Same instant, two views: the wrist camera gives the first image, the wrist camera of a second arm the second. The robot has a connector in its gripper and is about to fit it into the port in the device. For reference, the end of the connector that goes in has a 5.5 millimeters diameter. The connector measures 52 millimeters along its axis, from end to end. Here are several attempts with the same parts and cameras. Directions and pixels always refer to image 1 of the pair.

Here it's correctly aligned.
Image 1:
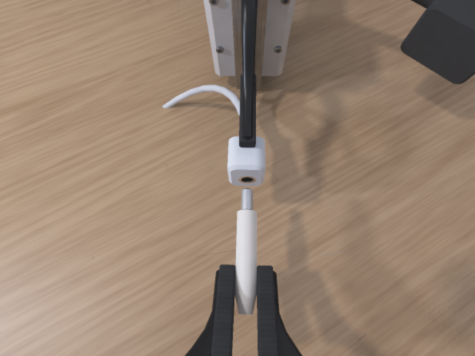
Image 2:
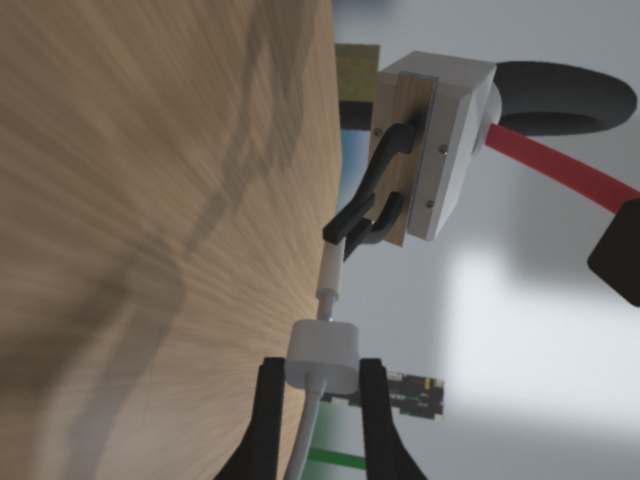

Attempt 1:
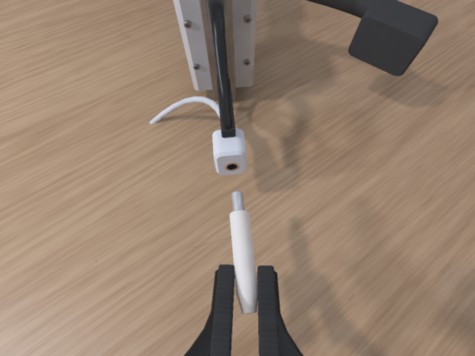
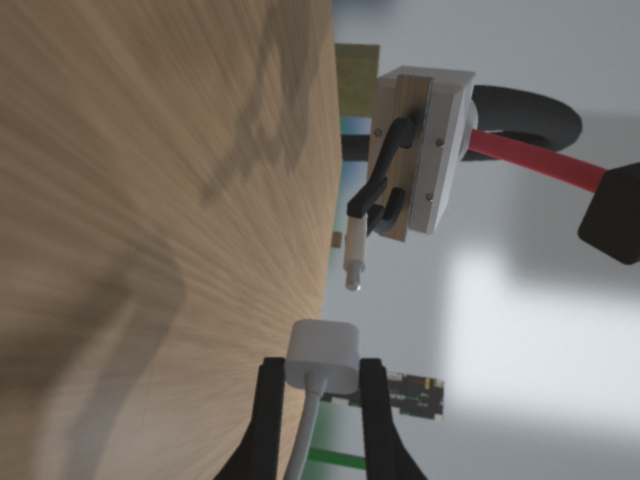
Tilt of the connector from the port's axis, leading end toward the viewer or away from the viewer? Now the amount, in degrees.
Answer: 0°
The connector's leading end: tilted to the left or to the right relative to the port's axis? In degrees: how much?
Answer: 0°
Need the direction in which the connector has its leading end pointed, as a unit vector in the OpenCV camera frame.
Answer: [-0.09, -0.87, 0.49]
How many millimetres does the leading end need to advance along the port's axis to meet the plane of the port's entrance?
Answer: 20.1 mm
